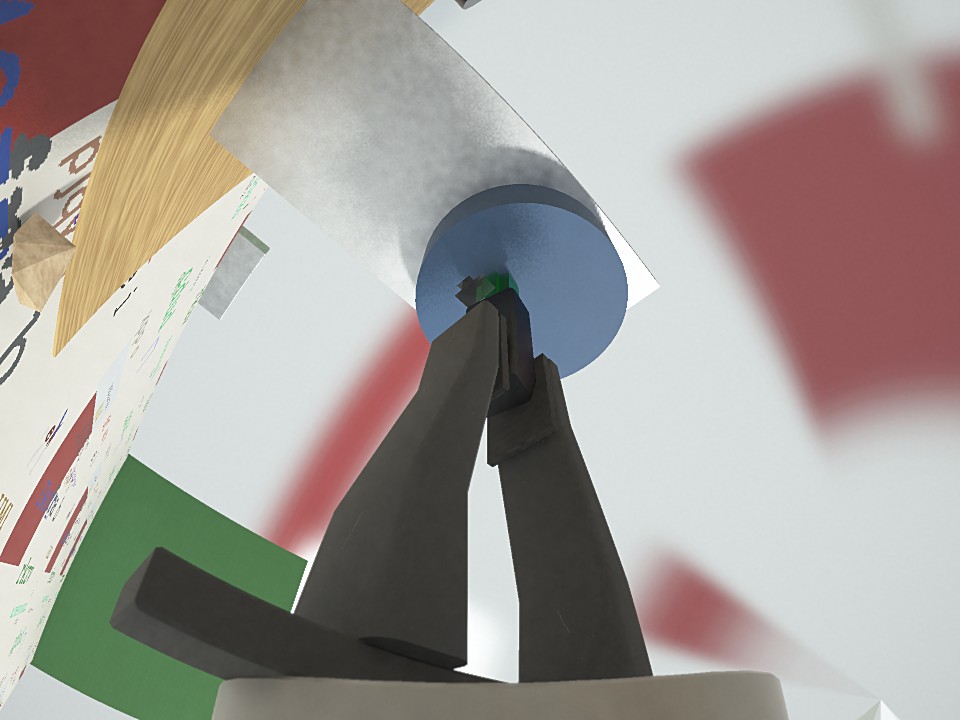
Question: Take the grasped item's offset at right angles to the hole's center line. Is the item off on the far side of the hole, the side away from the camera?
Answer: No
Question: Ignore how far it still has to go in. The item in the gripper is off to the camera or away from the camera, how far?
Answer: To the camera, 2.0 mm.
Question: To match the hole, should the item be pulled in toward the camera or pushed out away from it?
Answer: Pushed out
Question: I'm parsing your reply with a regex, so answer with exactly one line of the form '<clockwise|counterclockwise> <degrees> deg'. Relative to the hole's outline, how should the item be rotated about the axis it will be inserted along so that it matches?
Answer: counterclockwise 13 deg
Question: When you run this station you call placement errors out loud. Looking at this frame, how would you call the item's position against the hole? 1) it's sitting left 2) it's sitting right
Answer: 2
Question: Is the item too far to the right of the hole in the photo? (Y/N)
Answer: Y
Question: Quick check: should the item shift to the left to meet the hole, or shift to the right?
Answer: It should shift to the left.
